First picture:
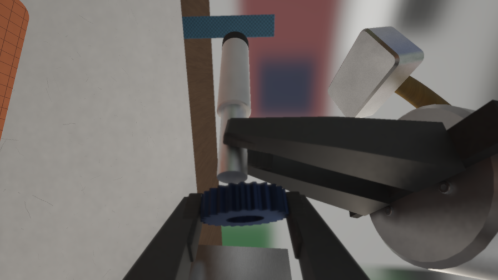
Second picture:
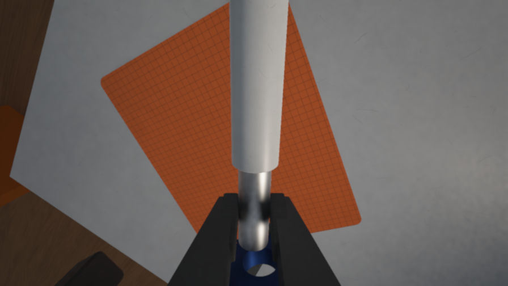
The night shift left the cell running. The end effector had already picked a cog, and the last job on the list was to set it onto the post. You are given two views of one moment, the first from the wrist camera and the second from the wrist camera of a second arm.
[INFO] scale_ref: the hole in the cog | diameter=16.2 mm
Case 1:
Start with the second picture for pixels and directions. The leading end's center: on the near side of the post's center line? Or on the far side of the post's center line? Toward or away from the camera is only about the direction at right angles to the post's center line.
Near side
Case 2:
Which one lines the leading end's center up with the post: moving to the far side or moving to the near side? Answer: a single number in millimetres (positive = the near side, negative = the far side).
-5.4
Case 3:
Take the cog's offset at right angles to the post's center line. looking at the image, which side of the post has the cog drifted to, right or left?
right
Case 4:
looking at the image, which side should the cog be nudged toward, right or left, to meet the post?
left
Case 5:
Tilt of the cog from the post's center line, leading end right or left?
Left
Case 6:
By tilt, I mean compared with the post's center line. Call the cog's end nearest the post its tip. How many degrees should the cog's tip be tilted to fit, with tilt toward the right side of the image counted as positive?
5°
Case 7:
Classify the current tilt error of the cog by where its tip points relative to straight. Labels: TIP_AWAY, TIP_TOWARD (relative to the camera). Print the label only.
TIP_AWAY
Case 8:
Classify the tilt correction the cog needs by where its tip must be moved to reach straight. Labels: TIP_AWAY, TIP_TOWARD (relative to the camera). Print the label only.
TIP_TOWARD
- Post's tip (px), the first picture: (232, 177)
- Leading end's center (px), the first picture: (243, 195)
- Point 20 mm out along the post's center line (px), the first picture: (231, 224)
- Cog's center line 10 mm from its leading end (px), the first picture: (245, 219)
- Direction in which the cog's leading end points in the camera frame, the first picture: [-0.06, -0.86, 0.50]
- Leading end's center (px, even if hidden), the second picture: (260, 260)
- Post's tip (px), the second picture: (253, 239)
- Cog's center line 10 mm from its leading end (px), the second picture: (261, 278)
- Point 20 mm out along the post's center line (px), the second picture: (252, 271)
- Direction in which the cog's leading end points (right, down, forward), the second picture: [-0.06, -0.96, -0.28]
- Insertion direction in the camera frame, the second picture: [0.02, -0.94, -0.33]
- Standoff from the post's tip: 6.7 mm
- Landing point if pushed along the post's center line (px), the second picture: (260, 249)
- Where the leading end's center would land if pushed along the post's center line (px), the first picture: (243, 181)
